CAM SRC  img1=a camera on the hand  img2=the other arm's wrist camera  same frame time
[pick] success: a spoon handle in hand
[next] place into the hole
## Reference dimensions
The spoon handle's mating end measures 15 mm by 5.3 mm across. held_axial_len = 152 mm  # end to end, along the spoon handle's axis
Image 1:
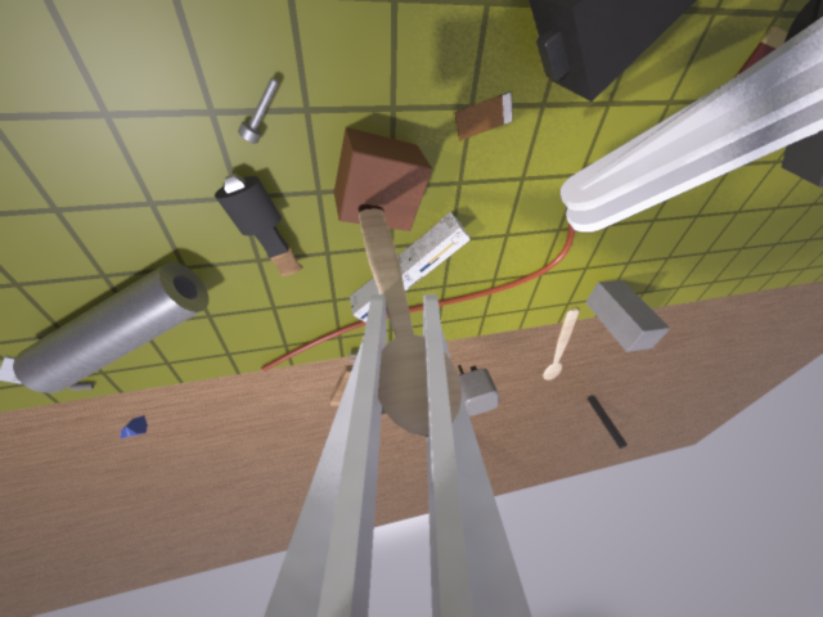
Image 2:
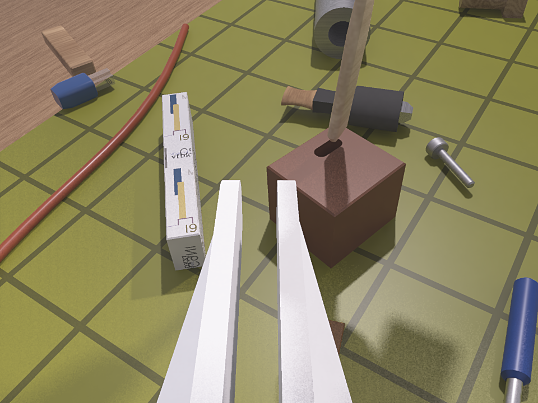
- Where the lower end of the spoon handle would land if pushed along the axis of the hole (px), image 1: (368, 206)
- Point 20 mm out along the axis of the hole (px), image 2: (329, 114)
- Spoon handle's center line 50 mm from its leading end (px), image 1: (381, 253)
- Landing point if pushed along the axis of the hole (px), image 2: (335, 147)
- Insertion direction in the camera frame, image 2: [0.04, 0.69, 0.73]

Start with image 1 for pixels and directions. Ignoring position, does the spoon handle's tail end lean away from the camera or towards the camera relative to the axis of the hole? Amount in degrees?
Towards, 6°
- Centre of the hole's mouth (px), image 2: (328, 147)

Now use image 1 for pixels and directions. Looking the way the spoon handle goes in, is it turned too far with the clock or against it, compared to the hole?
Against it

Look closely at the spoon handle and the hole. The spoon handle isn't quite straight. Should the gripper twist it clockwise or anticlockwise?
clockwise
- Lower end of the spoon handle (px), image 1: (370, 211)
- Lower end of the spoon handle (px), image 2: (335, 136)
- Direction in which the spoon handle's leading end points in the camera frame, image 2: [-0.06, 0.67, 0.74]
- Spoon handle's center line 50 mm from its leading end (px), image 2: (355, 43)
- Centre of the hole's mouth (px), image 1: (371, 210)

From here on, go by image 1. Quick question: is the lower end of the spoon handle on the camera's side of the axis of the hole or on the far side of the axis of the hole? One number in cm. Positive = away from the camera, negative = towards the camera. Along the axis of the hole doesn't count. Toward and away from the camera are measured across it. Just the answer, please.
-0.33

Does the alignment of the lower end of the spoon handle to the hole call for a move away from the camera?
Yes
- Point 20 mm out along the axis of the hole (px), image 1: (376, 227)
